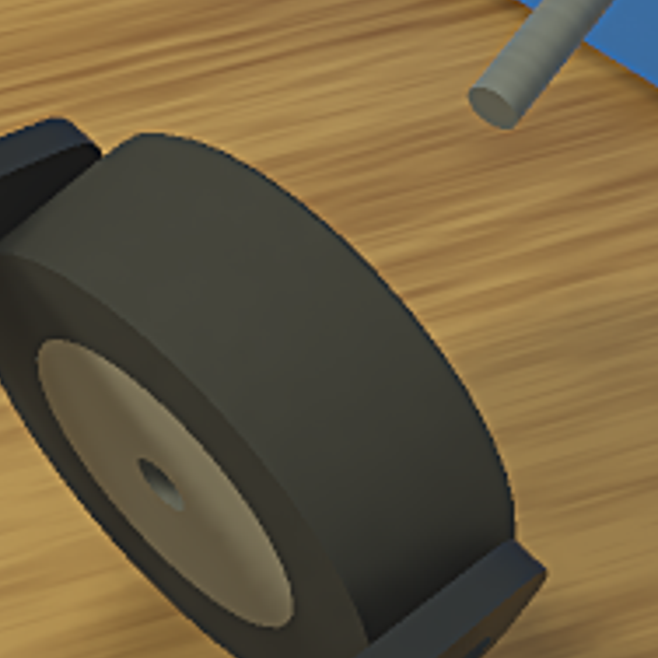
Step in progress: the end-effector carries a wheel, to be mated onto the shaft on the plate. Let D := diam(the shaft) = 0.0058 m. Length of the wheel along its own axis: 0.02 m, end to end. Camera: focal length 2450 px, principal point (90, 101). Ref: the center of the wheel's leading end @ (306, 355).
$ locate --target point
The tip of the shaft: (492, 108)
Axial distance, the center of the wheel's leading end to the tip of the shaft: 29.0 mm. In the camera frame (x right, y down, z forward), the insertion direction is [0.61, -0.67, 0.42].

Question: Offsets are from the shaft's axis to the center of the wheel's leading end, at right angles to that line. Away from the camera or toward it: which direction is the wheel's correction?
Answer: Toward the camera.
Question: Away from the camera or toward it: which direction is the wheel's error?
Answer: Away from the camera.
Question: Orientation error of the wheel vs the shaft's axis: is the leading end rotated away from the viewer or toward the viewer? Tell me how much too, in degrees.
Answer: Toward, 2 deg
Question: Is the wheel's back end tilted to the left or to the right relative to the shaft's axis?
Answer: Left
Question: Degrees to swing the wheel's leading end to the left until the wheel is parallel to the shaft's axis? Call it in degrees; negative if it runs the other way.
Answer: 9
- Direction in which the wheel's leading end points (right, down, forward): [0.73, -0.58, 0.36]
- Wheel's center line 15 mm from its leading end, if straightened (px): (216, 468)
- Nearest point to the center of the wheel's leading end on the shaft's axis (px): (326, 316)
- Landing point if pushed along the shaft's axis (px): (466, 153)
